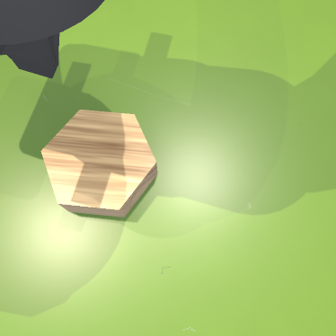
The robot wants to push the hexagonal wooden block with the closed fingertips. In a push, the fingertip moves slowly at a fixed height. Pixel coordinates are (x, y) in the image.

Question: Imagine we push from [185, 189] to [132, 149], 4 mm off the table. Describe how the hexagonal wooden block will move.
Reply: It slides, and turns counterclockwise by about 30° (seen from above).

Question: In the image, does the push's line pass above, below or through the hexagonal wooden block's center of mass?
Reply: Above it

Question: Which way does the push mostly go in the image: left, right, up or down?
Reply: left
